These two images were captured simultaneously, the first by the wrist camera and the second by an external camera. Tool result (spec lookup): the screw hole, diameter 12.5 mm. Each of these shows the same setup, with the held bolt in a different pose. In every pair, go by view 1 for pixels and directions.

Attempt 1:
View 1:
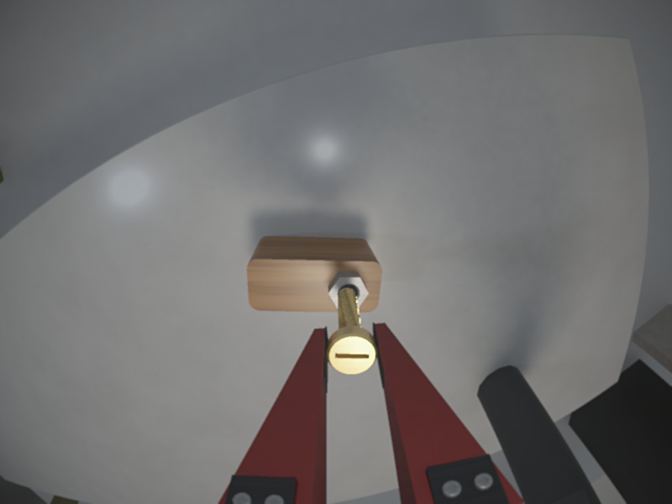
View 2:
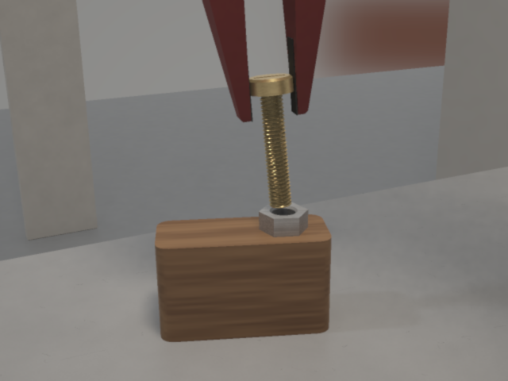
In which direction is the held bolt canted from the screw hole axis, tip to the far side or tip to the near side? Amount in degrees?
Far side, 4.2 degrees

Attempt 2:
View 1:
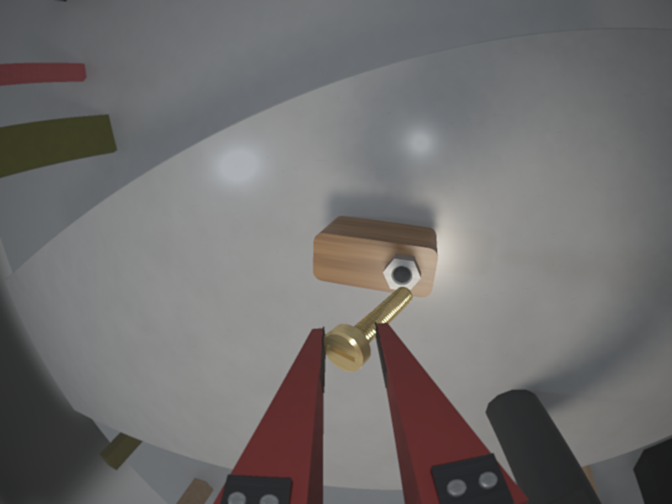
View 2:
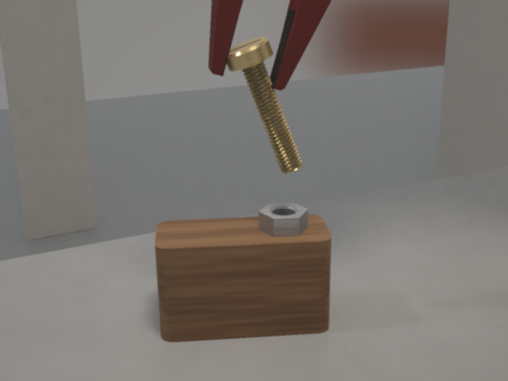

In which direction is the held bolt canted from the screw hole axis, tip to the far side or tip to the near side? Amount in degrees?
Near side, 3.1 degrees

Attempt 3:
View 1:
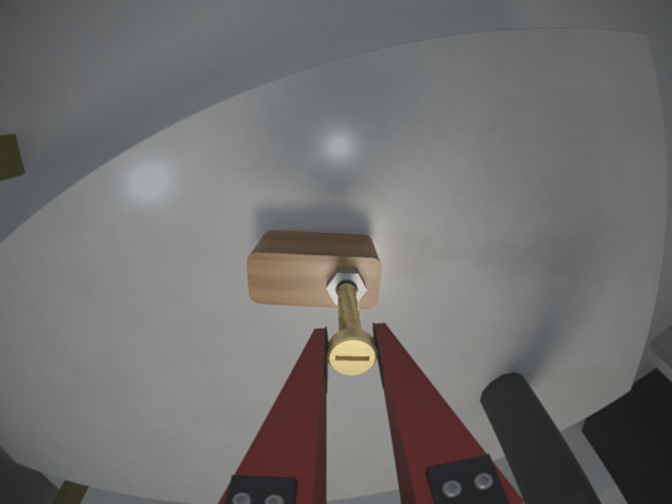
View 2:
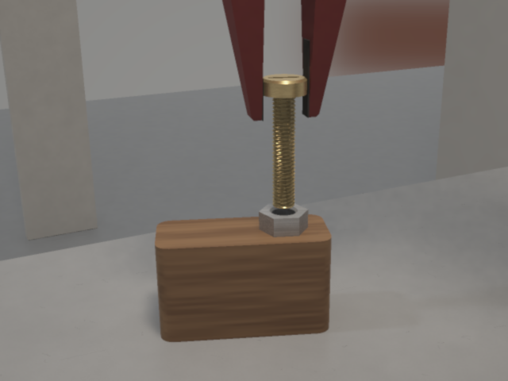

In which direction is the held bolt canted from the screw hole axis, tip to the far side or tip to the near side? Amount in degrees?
0.0 degrees

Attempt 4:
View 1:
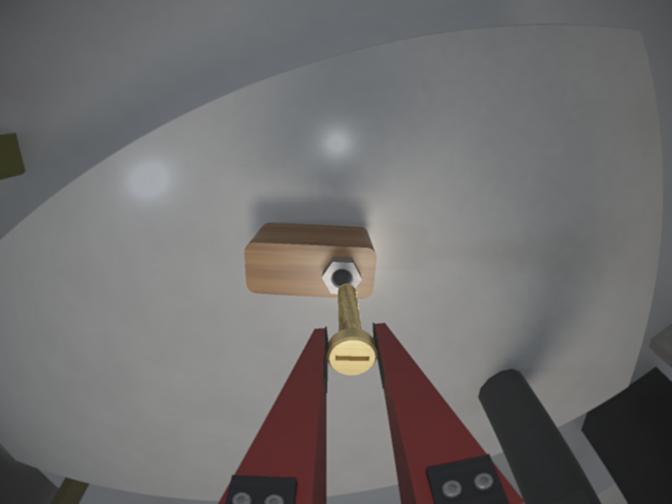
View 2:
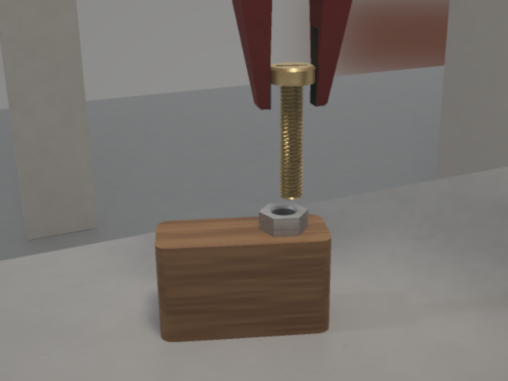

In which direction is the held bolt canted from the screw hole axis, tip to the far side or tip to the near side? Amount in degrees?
0.0 degrees

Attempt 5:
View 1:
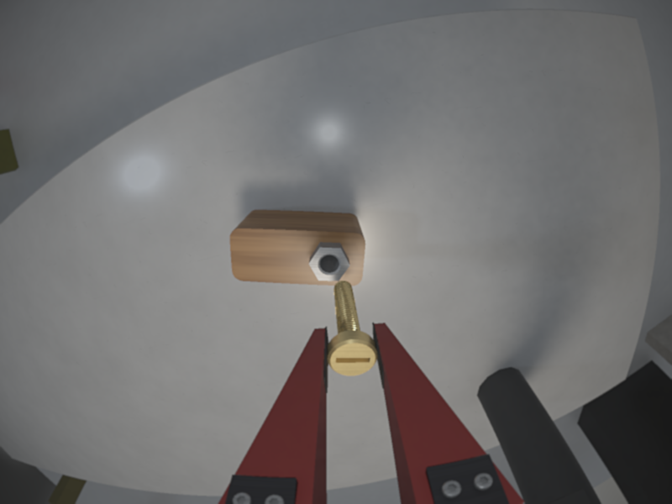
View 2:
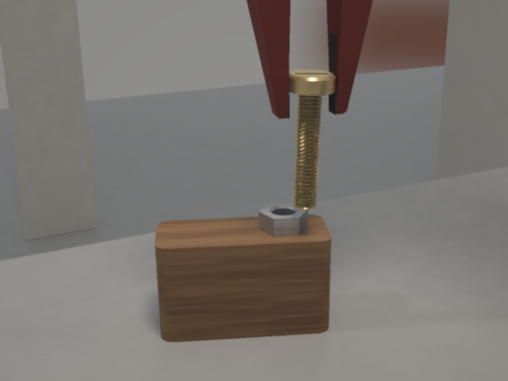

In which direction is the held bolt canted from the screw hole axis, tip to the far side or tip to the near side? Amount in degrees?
Near side, 2.0 degrees
